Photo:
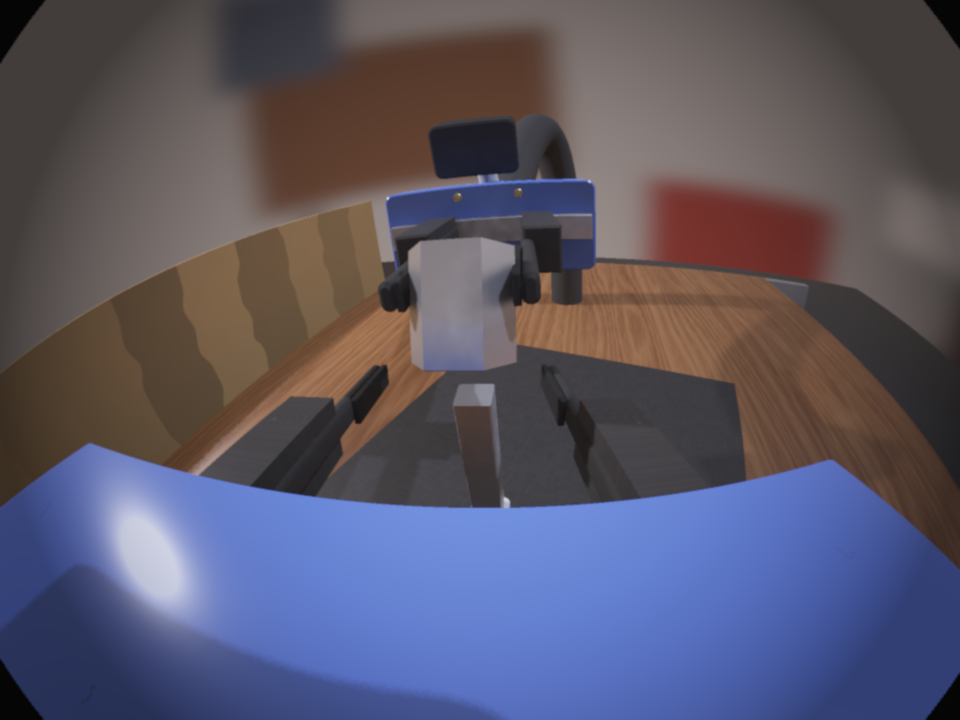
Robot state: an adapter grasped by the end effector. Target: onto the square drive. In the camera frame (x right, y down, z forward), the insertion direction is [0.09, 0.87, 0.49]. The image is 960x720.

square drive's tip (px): (474, 394)
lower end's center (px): (462, 363)
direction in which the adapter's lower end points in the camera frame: [0.02, 0.99, 0.15]
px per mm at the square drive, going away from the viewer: 1.7
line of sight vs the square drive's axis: 55 degrees
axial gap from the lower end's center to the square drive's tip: 17.0 mm
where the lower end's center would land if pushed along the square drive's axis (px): (469, 409)
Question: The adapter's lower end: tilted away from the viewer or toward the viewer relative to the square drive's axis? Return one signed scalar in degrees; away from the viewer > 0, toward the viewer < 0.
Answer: -21
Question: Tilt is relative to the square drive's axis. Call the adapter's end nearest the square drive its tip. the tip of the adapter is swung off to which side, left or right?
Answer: left
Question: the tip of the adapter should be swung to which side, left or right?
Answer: right
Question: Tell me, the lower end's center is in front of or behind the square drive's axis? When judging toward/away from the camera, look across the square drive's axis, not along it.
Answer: in front
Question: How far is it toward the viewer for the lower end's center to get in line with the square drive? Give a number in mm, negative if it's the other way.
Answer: -8.0
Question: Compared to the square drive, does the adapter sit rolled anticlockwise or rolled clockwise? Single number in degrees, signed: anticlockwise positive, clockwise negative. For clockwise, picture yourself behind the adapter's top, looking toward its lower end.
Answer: 1
